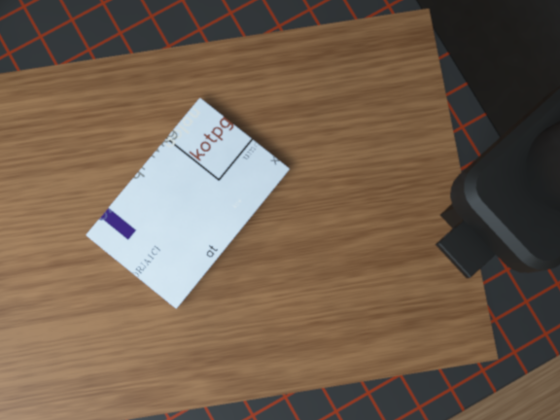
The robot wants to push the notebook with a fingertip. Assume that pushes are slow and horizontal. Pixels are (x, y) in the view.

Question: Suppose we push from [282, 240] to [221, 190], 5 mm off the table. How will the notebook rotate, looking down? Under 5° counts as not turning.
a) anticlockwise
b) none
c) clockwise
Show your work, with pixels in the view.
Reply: In the view, it goes mostly left.
The center of mass is at [188, 203].
The push's line passes above the center of mass.
Pushing left, above the center of mass, turns it counterclockwise.
Answer: a
